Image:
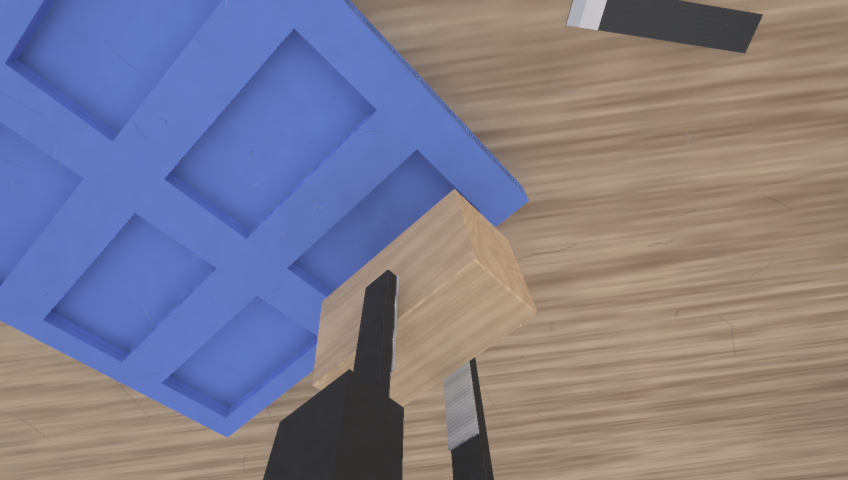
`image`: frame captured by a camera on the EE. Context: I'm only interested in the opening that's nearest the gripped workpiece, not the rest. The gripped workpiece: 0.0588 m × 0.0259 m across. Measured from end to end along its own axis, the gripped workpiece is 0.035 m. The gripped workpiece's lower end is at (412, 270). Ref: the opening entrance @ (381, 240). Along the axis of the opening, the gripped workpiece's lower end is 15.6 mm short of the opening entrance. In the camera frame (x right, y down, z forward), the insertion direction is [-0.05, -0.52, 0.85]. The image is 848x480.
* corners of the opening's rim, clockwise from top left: (286, 268), (416, 149), (480, 212), (352, 315)
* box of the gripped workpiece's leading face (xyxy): [324, 190, 505, 336]
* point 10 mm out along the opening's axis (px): (380, 256)
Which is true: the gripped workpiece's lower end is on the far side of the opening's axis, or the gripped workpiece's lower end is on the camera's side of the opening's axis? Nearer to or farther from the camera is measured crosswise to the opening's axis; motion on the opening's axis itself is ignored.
far side
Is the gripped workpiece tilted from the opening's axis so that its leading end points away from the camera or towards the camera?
towards
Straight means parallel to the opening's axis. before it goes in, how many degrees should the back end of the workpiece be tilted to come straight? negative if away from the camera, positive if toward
+3°
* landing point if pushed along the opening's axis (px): (411, 244)
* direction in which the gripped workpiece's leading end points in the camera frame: [-0.09, -0.56, 0.82]
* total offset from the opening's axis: 11 mm
